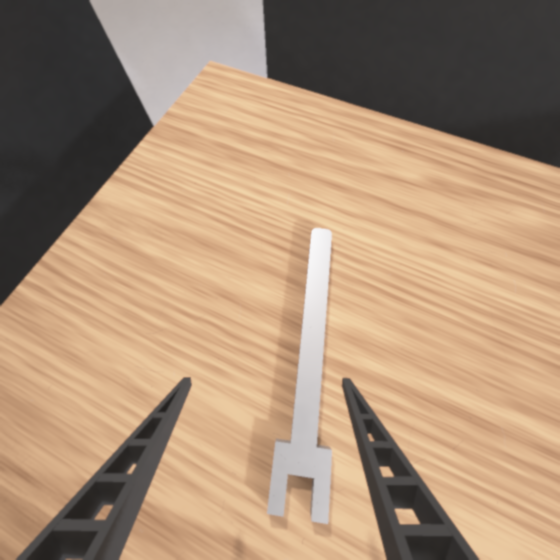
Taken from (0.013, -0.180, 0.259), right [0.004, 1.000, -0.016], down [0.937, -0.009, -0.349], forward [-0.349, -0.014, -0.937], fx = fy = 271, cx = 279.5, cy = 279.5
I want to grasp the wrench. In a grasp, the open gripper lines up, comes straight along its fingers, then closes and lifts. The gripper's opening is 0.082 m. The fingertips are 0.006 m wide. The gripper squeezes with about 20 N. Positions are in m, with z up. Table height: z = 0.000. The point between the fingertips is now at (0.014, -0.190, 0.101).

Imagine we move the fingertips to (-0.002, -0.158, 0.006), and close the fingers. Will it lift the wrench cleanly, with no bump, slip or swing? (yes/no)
yes

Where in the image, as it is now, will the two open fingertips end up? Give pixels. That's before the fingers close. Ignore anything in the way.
(263, 362) and (355, 362)

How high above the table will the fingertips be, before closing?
0.006 m
